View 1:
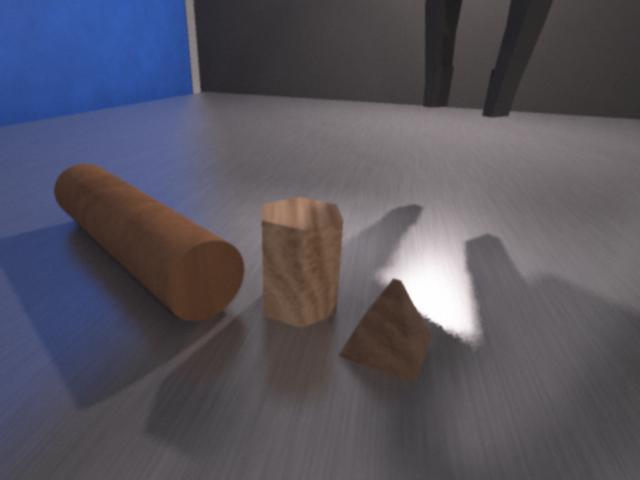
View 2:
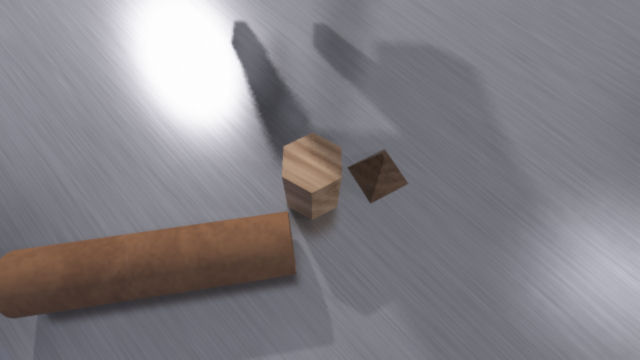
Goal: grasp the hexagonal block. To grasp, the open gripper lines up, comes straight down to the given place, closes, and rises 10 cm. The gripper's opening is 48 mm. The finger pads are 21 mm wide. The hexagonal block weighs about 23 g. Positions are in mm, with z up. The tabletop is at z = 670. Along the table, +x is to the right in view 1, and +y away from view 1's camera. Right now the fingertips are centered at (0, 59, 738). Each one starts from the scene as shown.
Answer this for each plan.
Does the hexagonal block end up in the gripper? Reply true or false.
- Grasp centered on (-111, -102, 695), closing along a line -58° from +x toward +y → true
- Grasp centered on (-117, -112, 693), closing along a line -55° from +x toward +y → true
